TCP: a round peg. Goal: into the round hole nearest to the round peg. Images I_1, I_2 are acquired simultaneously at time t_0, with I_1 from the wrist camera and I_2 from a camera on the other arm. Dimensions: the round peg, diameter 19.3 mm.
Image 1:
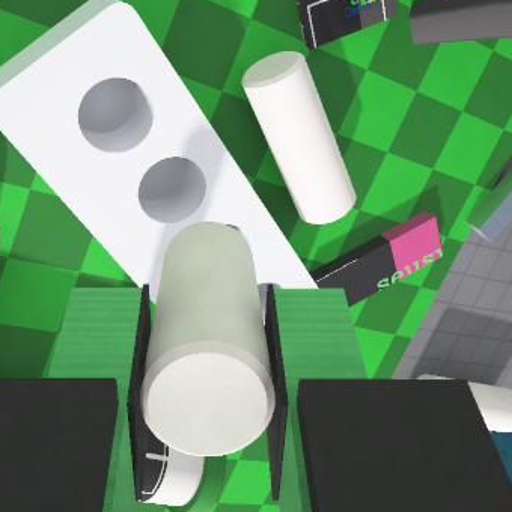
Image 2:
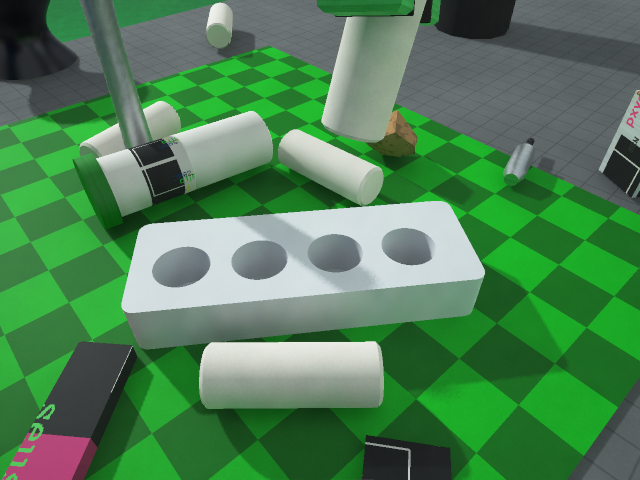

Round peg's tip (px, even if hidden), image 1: (208, 261)
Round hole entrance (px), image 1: (172, 190)
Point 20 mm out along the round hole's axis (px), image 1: (196, 219)
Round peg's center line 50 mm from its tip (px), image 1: (207, 394)
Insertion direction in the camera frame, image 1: [-0.35, -0.40, 0.85]
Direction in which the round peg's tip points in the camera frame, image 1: [0.00, -0.33, 0.94]
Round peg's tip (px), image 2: (351, 132)
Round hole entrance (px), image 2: (335, 252)
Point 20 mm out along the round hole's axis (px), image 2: (336, 208)
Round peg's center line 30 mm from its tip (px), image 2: (381, 26)
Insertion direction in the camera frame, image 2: [0.00, 0.74, 0.68]
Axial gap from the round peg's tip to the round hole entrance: 45 mm
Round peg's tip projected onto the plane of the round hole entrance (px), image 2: (346, 243)
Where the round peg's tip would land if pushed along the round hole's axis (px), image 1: (151, 187)
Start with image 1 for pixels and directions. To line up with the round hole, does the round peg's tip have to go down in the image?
Yes
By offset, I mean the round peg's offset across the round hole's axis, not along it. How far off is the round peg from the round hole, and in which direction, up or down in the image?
2 mm up
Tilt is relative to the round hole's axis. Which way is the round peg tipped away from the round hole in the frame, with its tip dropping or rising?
dropping
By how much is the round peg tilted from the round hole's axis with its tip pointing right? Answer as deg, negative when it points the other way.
+20
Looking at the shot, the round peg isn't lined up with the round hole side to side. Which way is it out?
Left
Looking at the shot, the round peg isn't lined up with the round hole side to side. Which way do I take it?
Right
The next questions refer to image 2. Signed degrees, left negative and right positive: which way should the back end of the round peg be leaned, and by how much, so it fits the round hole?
-13°
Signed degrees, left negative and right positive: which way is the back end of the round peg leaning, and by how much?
+13°
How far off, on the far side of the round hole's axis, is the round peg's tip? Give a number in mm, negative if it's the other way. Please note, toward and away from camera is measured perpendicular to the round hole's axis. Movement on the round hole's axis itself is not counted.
+5
